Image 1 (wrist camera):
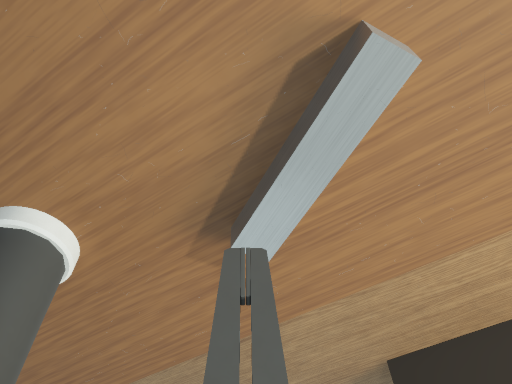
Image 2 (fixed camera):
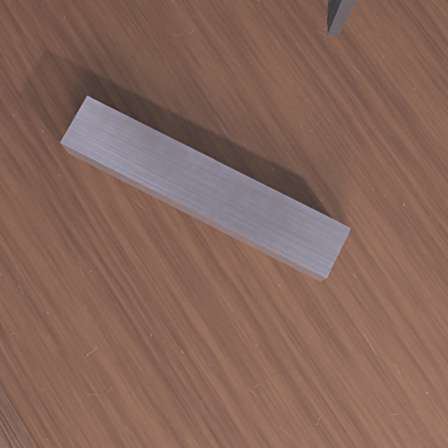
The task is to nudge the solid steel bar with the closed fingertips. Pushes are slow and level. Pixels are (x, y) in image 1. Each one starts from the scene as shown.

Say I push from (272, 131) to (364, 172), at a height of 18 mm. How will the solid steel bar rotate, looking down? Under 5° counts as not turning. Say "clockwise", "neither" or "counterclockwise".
clockwise

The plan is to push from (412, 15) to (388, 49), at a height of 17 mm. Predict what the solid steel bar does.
It slides along with almost no turn.
